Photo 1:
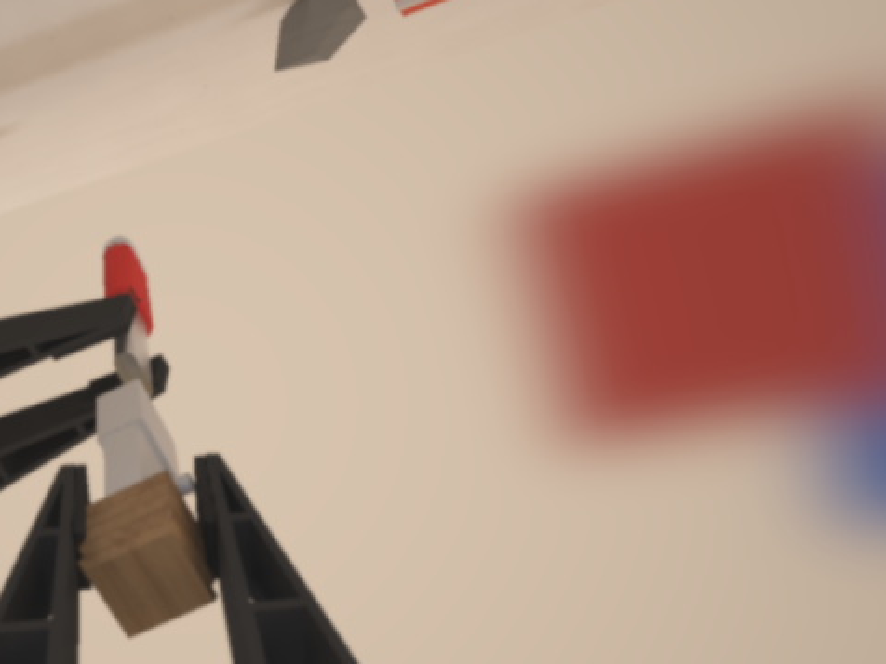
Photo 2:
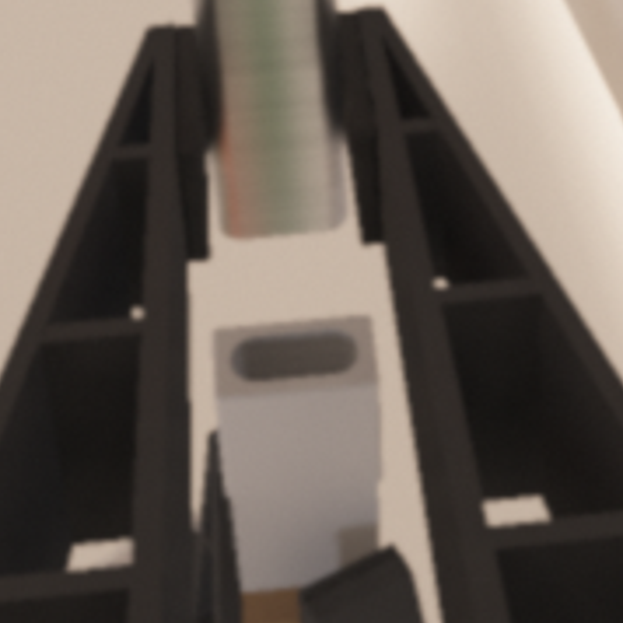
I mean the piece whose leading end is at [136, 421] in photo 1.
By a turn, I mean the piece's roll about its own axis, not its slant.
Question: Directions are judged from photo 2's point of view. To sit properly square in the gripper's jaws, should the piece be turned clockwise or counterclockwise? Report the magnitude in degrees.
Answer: counterclockwise, 23°
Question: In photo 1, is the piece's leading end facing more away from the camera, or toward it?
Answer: away
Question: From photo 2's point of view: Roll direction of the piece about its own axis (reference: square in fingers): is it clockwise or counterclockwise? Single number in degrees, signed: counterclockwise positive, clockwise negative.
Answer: -23
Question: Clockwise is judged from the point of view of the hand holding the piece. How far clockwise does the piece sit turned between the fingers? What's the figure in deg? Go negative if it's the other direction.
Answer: -23
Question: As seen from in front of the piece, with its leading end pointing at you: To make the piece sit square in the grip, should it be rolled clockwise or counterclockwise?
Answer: counterclockwise
